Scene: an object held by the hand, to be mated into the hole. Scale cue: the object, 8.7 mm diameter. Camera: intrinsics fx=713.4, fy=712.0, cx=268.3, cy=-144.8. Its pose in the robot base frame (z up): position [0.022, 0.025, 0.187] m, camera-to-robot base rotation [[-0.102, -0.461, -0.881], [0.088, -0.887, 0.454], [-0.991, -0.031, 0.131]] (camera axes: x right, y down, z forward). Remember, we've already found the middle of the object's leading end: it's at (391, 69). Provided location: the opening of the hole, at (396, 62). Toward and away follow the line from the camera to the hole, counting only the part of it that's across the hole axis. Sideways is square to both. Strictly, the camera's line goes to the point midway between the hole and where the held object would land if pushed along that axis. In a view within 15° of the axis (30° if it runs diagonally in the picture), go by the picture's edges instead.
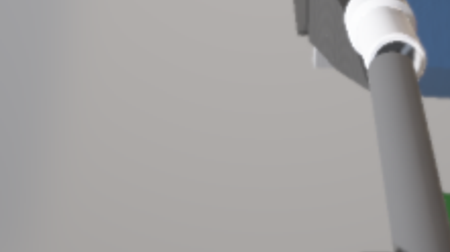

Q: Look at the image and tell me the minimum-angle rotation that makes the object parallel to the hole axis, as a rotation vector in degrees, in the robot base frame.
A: [3, -1, 19]
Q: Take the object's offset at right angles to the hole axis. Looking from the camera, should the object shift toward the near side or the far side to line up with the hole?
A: Far side
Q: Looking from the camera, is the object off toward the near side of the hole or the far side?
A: Near side
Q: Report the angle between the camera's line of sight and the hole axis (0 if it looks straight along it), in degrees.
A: 27°
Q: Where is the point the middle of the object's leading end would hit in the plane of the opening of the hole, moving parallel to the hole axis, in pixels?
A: (387, 59)
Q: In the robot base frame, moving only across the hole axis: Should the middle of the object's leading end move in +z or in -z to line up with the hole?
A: -z
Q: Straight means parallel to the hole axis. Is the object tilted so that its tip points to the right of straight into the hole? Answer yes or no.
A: yes
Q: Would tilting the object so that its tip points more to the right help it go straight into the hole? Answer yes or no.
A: no
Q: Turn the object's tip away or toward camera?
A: away
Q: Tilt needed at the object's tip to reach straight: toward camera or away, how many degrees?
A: Away, 17°
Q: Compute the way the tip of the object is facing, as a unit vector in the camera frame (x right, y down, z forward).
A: [0.01, -0.48, 0.88]
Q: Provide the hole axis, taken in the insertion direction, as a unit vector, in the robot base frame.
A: [-0.80, 0.59, 0.14]
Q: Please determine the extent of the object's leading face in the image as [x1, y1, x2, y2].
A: [367, 52, 414, 86]
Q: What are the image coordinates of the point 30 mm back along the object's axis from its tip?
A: (418, 220)
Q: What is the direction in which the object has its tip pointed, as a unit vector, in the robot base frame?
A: [-0.56, 0.82, 0.12]
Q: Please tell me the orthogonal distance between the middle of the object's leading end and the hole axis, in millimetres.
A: 1.9 mm
